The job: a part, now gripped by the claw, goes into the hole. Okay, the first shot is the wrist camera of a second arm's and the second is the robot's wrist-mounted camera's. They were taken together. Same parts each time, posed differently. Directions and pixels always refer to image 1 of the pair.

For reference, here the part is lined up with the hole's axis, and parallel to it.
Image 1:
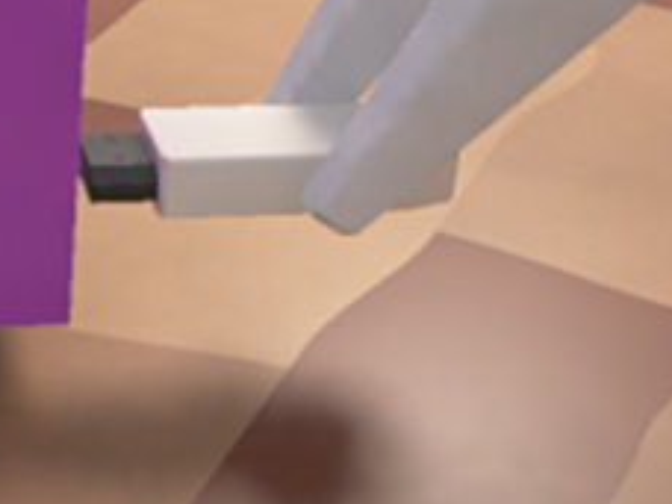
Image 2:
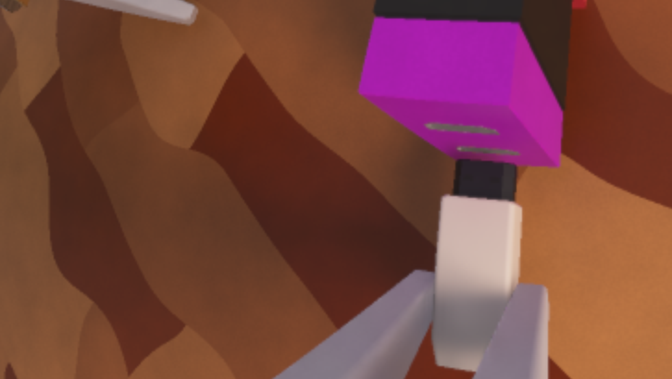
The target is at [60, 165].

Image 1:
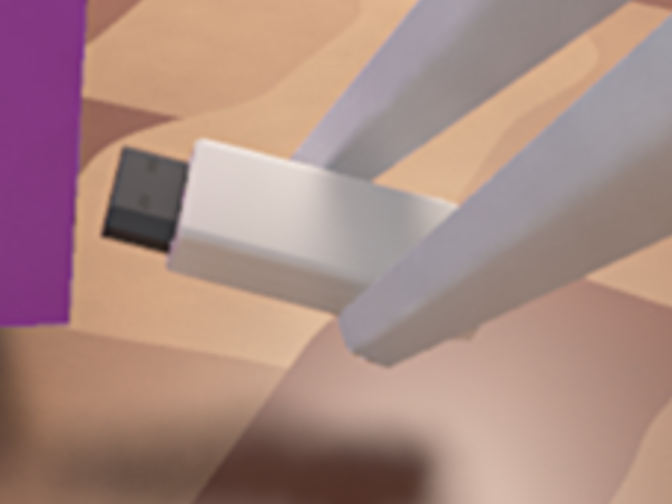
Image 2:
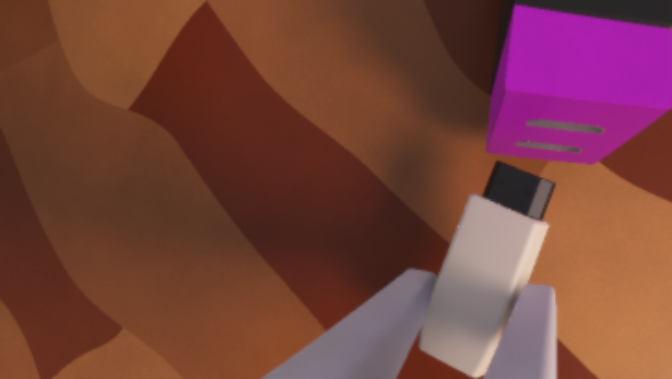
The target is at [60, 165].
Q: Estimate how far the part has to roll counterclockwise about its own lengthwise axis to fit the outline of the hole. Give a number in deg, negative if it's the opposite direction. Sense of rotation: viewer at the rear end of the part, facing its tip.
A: -25

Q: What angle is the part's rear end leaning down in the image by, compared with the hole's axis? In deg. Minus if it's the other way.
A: +16

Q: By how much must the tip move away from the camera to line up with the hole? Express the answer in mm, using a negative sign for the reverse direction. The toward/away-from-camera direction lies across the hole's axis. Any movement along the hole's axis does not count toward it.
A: +4
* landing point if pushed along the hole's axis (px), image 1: [66, 187]

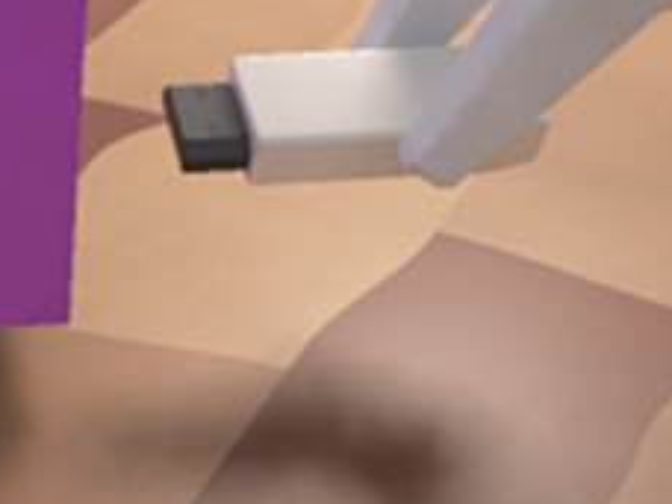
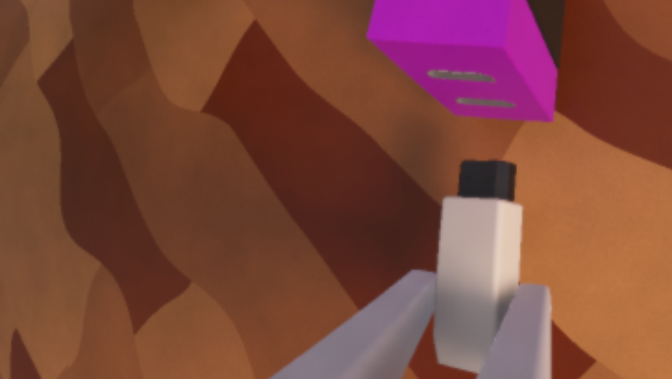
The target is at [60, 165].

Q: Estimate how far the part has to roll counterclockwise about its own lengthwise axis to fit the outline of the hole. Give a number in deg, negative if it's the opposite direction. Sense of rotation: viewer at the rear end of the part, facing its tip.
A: -21

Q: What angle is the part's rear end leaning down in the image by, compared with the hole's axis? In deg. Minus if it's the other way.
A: -1

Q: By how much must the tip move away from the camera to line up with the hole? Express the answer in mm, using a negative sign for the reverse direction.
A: -1
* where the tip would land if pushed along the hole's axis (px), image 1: [58, 128]

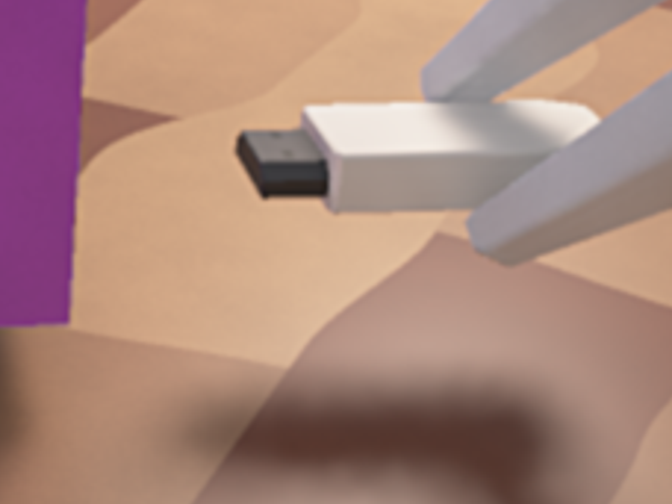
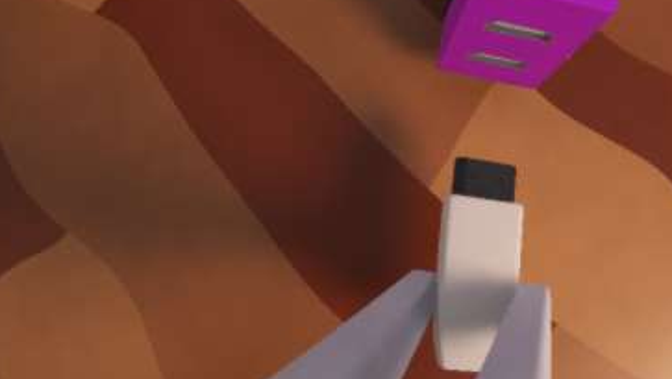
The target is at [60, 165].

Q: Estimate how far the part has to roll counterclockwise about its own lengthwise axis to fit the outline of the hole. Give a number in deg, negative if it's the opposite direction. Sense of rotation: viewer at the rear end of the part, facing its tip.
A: 0

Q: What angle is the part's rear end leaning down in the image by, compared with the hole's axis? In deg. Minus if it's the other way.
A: 0

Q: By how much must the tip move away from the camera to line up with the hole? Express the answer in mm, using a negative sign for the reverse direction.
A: 0
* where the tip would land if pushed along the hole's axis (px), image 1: [60, 166]

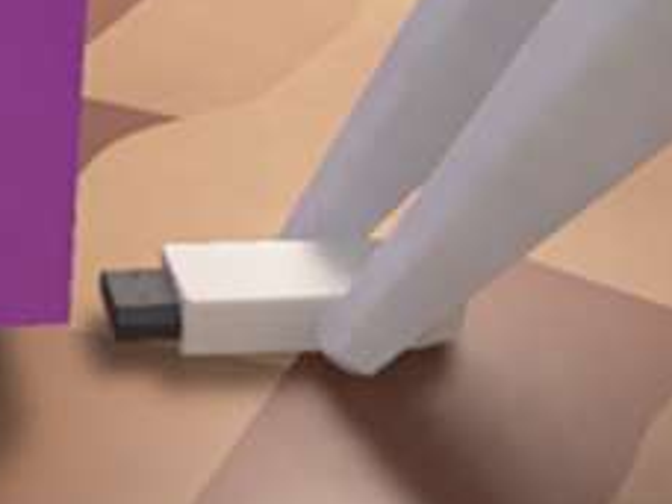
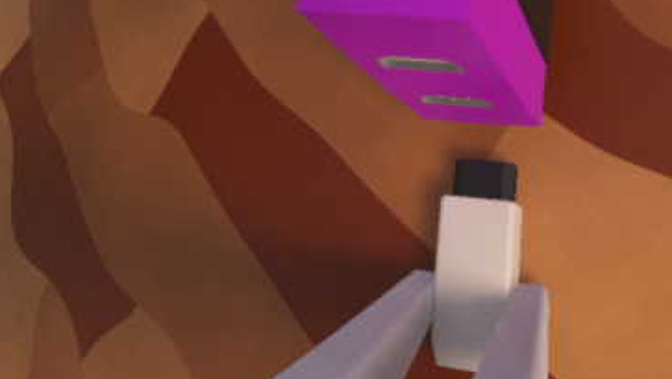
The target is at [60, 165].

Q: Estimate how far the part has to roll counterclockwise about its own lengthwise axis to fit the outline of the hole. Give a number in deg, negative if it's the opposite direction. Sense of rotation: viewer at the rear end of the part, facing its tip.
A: 0

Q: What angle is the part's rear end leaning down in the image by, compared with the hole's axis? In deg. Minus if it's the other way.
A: 0

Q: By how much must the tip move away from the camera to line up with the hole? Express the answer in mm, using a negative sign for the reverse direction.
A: -11
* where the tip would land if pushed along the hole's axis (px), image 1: [52, 303]

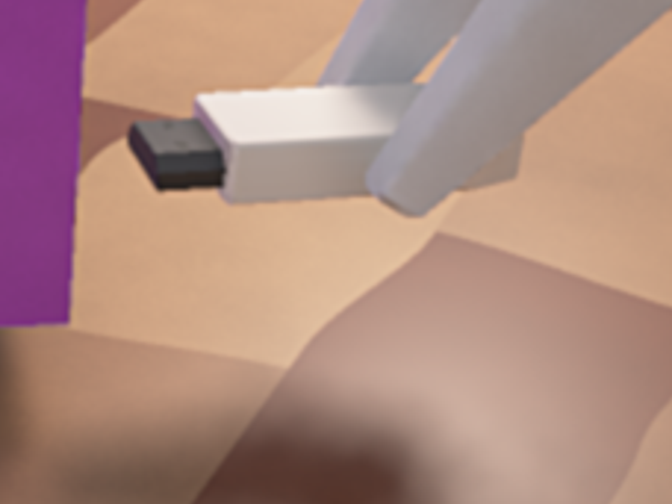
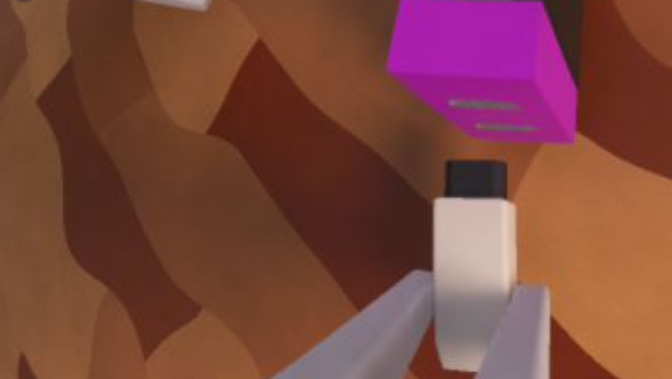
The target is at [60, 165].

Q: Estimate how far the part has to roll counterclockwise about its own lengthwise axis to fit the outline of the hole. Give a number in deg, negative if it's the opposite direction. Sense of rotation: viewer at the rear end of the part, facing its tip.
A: 0

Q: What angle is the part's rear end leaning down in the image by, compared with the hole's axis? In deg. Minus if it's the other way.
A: -2

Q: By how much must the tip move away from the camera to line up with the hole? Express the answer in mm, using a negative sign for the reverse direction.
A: +7
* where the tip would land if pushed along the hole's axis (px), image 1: [68, 155]
